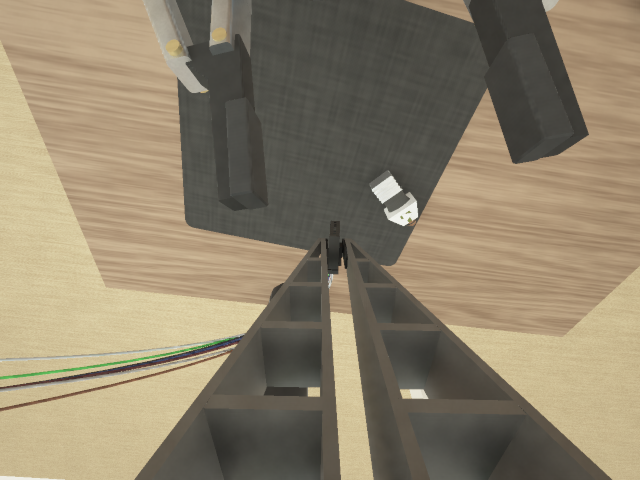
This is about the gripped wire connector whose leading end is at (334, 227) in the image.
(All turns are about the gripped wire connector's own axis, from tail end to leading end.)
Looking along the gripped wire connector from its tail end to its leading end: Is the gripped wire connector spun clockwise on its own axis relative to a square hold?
no

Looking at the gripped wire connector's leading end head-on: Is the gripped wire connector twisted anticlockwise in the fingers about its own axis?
no

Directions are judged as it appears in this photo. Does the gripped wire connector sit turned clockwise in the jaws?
yes
